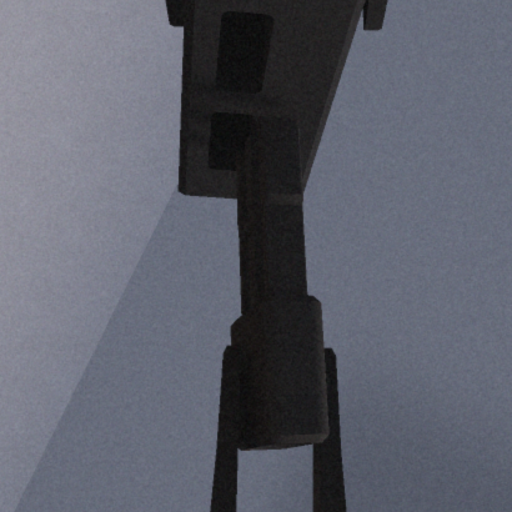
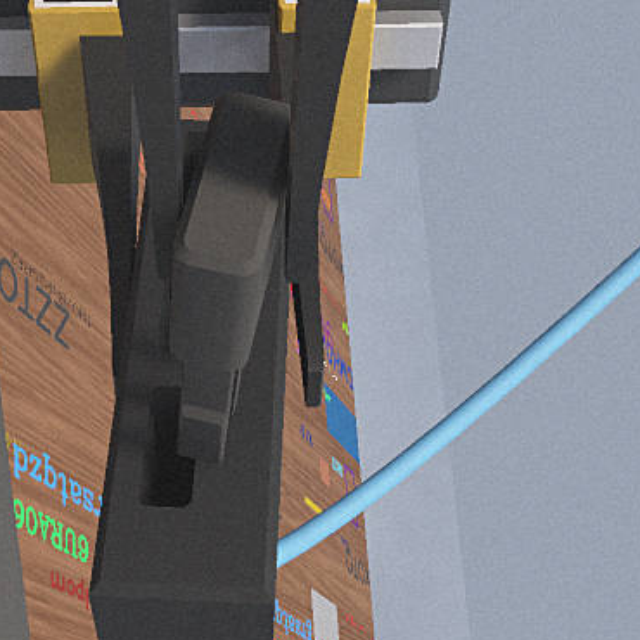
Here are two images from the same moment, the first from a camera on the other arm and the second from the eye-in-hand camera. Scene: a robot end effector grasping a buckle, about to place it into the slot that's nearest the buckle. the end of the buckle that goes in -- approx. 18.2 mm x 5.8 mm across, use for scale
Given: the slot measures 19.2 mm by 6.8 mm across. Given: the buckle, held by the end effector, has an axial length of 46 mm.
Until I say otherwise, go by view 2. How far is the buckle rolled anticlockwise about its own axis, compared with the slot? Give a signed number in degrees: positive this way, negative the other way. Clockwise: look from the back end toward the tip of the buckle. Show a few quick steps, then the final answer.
Across its tip, its midline runs from [190, 400] to [234, 410]
Matched to the slot, that would run from [190, 403] to [234, 407]
So it's rolled about 9° clockwise
So: -9
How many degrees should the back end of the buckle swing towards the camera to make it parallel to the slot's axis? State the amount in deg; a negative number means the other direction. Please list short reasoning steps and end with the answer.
If it were straight, the buckle would be seen about 37° from end-on
It's seen about 29° from end-on
Its back end leans 37 - 29 = 8° nearer to the camera, so its tip points further from the camera
So: -8
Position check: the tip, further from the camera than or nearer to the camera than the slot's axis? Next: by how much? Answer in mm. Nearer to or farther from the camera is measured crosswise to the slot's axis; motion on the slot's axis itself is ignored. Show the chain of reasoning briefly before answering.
View 2: tip at [212, 405], slot at [170, 444]
View 1: tip at [265, 137], slot at [230, 143]
Let g be the gap along the axis, d the offset away from view 2's camera, and s the offset to the right in view 2
s ≈ 5.8 mm
In view 2 it looks 4.7 mm out along the axis: 0.58 g + 0.81 d - 0.02 s = 4.7
In view 1 it looks -1.3 mm out along the axis: 0.88 g - 0.48 d - 0.04 s = -1.3
Solving: g = 1.5 mm, d = 4.9 mm
So: 4.9 mm further
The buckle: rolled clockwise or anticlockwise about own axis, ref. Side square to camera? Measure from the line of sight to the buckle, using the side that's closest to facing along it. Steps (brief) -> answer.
Across its tip, its midline runs from [190, 400] to [234, 410]
Square to the camera, that would run from [190, 402] to [234, 408]
So it's rolled about 7° clockwise
So: clockwise
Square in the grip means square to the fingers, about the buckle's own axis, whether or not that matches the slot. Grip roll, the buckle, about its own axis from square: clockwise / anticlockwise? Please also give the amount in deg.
12° clockwise
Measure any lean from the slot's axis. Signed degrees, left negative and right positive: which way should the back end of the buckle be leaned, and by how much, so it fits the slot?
-4°
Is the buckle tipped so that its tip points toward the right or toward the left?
Its tip points toward the left.
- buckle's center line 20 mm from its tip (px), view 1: [271, 263]
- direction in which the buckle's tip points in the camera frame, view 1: [-0.05, -0.96, 0.29]
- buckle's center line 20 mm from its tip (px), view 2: [222, 321]
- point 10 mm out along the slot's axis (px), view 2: [166, 397]
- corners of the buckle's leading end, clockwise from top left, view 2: [204, 348], [247, 358], [220, 464], [176, 454]
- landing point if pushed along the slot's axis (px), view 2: [212, 412]
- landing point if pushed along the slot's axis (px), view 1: [265, 129]
